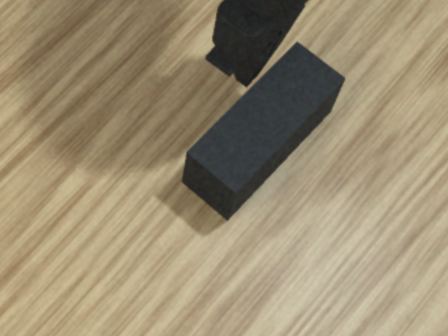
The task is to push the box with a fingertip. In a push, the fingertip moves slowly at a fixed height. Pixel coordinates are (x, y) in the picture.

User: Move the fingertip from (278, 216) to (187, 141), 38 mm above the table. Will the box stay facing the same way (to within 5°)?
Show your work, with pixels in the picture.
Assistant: In the picture, it goes mostly left.
The center of mass is at (262, 130).
The push's line passes below the center of mass.
Pushing left, below the center of mass, turns it clockwise.
Answer: No
